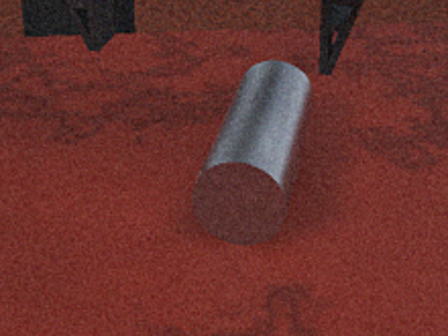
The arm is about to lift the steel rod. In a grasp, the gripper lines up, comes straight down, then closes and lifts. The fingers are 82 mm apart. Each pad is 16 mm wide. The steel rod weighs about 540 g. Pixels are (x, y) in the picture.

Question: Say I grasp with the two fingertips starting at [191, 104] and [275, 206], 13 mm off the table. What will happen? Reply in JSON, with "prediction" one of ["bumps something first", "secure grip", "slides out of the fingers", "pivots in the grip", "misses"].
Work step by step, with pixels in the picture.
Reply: Way in: a finger hits the steel rod at [255, 164].
Answer: {"prediction": "bumps something first"}
